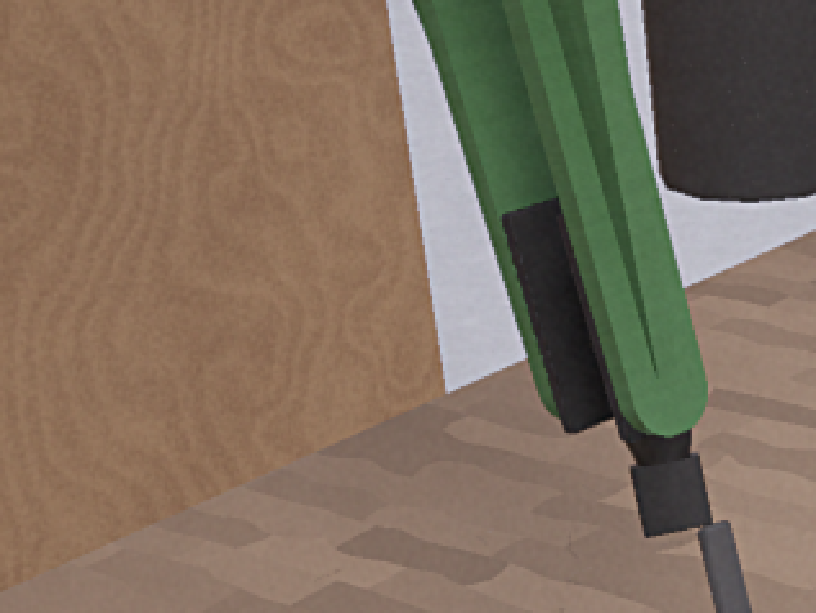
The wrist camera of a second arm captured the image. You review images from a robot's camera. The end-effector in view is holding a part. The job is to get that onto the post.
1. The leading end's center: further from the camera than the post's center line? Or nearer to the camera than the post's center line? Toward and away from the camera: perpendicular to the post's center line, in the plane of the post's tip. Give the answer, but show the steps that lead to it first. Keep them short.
Leading end at (679, 528), post at (712, 525)
Gap along the axis ≈ 2.8 mm
Pushed straight on, it lands at (683, 547)
Its miss has a component of 14.9 px nearer to the camera
Scale that way ≈ 1.64 px/mm
Offset = 14.9 / 1.64 = 9.1 mm
Answer: nearer
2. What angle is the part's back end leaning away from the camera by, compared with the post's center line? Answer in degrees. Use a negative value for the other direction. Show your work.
Leading end at (679, 528)
10 mm back along its center line: (663, 457)
If it were straight, that would be at (661, 458)
The difference has a component of 1.2 px further from the camera
At about 1.37 px/mm, that's 1.2 / 1.37 = 0.9 mm
Its back end leans asin(0.9 / 10) = 5° that way, so its leading end points nearer to the camera
Answer: 5
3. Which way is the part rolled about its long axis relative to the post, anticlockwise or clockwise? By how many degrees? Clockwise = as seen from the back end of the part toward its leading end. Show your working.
Across its leading end, its midline runs from (644, 535) to (713, 521)
Matched to the post, that would run from (649, 537) to (708, 520)
So it's rolled about 31° clockwise
Answer: 31° clockwise
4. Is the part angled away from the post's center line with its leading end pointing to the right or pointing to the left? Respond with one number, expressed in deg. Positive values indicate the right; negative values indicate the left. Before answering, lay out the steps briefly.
Leading end at (679, 528)
10 mm back along its center line: (663, 457)
If it were straight, that would be at (661, 458)
The difference has a component of 2.3 px to the right
At about 7.53 px/mm, that's 2.3 / 7.53 = 0.3 mm
Its back end leans asin(0.3 / 10) = 2° that way, so its leading end points to the left
Answer: -2
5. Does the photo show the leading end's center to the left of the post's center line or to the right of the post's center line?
left
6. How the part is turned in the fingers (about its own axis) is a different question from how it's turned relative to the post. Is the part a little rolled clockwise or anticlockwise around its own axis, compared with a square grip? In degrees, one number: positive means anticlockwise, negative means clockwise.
-32
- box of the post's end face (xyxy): [695, 519, 729, 531]
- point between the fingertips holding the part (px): (631, 425)
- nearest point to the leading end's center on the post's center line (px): (708, 506)
